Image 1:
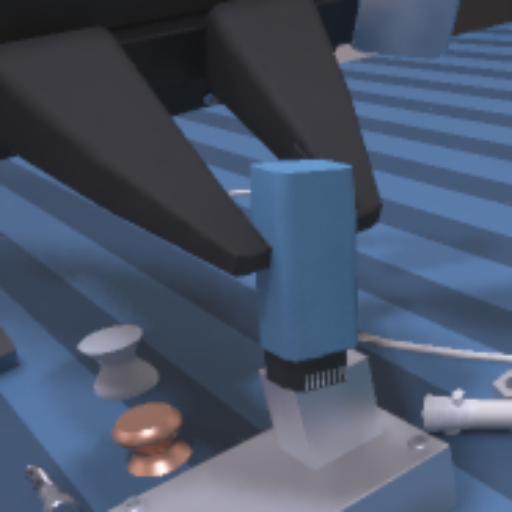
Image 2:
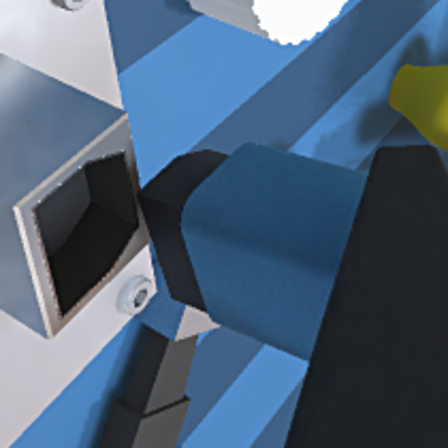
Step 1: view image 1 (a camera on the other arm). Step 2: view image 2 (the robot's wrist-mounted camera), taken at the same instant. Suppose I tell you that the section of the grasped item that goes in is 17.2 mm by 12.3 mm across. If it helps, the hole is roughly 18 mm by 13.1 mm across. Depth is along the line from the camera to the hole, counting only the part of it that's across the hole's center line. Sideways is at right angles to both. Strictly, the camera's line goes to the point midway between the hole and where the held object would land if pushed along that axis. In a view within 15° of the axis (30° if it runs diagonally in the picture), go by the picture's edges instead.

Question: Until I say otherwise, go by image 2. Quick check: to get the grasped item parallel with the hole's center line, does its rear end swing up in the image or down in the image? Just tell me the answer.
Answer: down
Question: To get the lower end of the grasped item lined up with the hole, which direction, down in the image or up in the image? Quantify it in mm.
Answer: down, 6.3 mm
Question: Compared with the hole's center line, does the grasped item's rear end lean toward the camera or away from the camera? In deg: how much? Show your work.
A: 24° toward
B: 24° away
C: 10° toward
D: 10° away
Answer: If it were straight, the grasped item would be seen about 59° from end-on
It's seen about 49° from end-on
Its rear end leans 59 - 49 = 10° toward the camera, so its leading end points away from the camera
Final answer: C
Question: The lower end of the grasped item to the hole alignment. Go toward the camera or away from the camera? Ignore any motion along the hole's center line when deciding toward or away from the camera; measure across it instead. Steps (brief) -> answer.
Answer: Image 2: leading end at (185, 214), hole at (91, 226)
Image 1: leading end at (311, 379), hole at (312, 362)
Let g be the gap along the axis, d the offset away from image 2's camera, and s the offset downward in image 2
s ≈ -6.3 mm
In image 2 it looks 9.8 mm out along the axis: 0.81 g + 0.58 d + 0.02 s = 9.8
In image 1 it looks -3.7 mm out along the axis: 0.89 g - 0.38 d + 0.23 s = -3.7
Solving: g = 3.0 mm, d = 12.9 mm
Final answer: toward
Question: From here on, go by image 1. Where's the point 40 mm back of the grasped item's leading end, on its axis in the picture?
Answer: (303, 208)
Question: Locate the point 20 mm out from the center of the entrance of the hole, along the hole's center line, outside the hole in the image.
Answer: (296, 290)
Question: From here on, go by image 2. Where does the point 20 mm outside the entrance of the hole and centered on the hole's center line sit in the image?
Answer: (219, 297)
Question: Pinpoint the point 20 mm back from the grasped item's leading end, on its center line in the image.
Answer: (304, 255)
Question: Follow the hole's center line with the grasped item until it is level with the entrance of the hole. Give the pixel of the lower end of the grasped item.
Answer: (168, 205)
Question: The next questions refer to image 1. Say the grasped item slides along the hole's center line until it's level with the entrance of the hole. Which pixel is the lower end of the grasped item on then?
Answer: (314, 390)
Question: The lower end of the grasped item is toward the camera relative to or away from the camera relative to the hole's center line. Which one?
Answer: toward
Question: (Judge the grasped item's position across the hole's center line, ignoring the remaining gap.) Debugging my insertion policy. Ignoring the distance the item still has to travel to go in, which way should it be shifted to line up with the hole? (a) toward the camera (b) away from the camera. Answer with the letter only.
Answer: b
